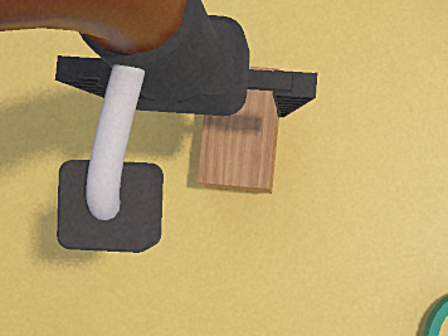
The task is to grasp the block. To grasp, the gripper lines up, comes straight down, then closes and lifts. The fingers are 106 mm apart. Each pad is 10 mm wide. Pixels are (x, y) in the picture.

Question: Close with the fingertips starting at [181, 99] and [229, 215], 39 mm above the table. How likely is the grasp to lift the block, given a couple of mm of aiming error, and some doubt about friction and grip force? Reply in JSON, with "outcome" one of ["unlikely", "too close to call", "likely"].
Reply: {"outcome": "unlikely"}
